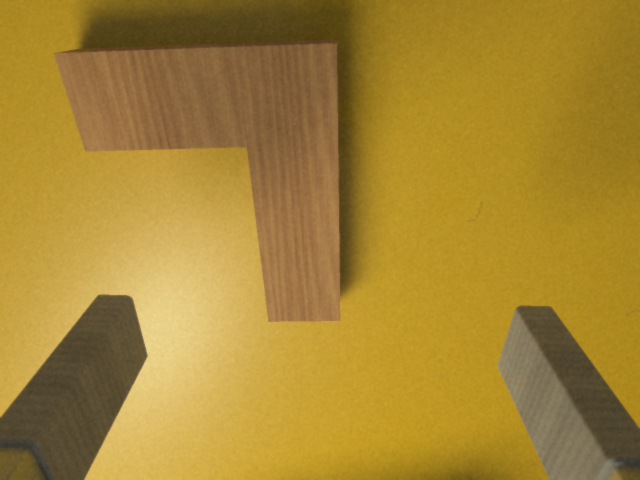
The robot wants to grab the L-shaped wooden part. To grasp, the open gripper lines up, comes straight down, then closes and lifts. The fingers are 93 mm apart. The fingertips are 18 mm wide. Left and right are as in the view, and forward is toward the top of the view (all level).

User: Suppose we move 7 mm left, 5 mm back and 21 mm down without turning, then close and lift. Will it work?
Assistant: No
